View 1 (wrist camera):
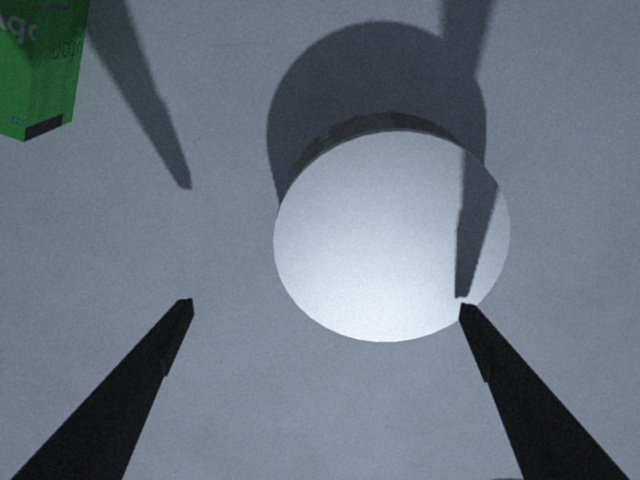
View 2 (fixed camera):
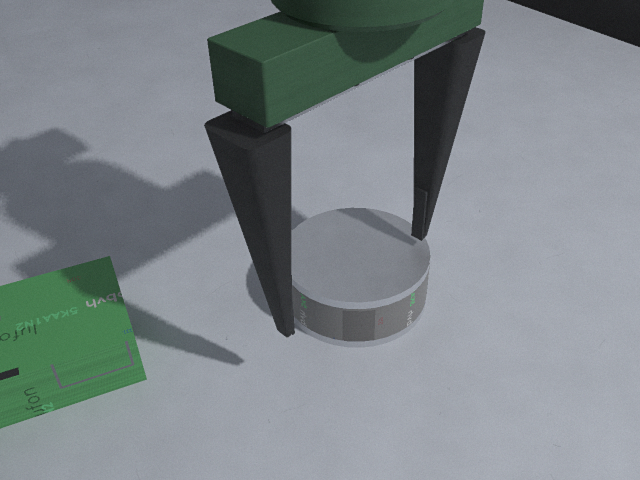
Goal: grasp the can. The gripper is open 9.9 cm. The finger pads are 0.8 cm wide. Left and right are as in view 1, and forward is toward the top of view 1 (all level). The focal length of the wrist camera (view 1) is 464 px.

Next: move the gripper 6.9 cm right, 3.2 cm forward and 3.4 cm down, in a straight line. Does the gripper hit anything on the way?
Yes.
